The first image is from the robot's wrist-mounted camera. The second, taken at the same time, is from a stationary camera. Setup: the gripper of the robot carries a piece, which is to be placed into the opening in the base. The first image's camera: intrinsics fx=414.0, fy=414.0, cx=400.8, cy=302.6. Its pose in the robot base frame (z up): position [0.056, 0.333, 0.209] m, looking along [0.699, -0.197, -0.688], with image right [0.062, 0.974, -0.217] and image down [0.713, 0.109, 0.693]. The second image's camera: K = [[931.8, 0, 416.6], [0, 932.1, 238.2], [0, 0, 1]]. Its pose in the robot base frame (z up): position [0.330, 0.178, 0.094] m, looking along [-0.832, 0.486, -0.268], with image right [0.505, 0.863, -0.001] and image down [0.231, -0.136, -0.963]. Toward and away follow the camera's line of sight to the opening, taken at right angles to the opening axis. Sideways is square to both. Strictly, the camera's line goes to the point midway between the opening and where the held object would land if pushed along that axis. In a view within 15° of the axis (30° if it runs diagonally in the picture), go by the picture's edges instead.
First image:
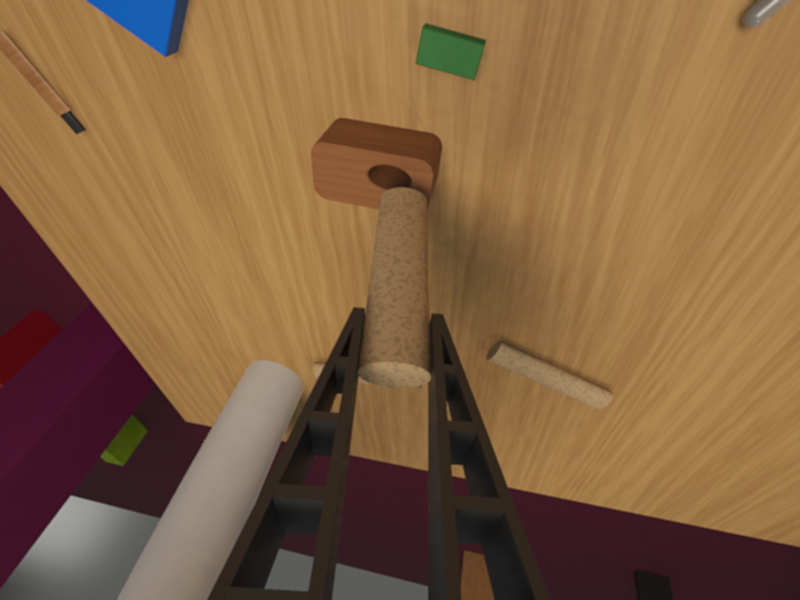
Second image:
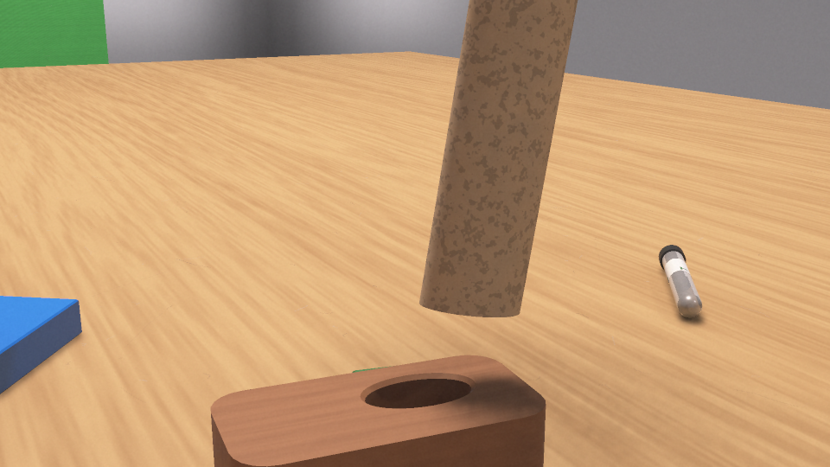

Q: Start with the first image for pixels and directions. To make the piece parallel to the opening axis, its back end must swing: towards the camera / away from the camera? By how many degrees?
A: away, 5 degrees

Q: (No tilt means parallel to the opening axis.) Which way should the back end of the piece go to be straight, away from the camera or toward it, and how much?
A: Away from the camera, 5 degrees.

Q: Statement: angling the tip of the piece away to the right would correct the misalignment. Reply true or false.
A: true
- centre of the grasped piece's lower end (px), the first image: (403, 200)
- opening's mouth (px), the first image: (389, 179)
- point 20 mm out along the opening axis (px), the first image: (379, 197)
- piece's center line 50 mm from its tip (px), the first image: (400, 260)
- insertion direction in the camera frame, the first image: [0.22, -0.69, 0.69]
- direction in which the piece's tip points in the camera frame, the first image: [0.03, -0.70, 0.71]
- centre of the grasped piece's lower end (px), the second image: (470, 307)
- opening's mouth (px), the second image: (418, 389)
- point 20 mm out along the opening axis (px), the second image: (418, 304)
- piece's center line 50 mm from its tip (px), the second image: (509, 81)
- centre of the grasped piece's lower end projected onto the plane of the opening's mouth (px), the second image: (468, 381)
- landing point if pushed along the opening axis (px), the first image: (410, 183)

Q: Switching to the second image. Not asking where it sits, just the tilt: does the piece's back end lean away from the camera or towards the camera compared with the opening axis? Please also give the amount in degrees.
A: away, 6 degrees

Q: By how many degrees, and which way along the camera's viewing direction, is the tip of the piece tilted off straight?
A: 6° toward the camera
